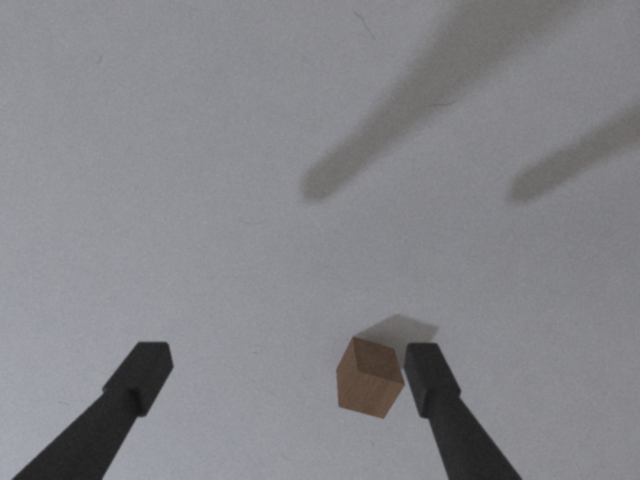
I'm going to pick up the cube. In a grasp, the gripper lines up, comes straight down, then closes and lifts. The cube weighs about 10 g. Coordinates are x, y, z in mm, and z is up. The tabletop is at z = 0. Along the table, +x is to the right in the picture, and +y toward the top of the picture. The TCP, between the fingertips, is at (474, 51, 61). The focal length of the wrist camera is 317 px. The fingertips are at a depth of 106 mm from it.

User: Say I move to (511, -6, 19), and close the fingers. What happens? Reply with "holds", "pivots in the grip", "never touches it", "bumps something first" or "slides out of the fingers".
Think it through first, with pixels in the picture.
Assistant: Open fingertips: (296, 383) and (444, 384)
Their height above the table: 19 mm
Way in: clear.
The fingers overlap it by 7 mm from their tips.
Width at the pads: 30 mm
Once gripped, the pads press on it about 10° from head-on.
Weight: about 10 g
Center of mass: (367, 376), 1 mm horizontally from the middle of where it's gripped
The pads can hold that.
Answer: holds

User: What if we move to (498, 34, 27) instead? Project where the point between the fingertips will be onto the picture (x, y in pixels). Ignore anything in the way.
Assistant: (350, 330)

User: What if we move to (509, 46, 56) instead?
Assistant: (388, 356)

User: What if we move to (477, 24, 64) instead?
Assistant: (298, 420)

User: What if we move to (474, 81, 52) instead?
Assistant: (287, 263)
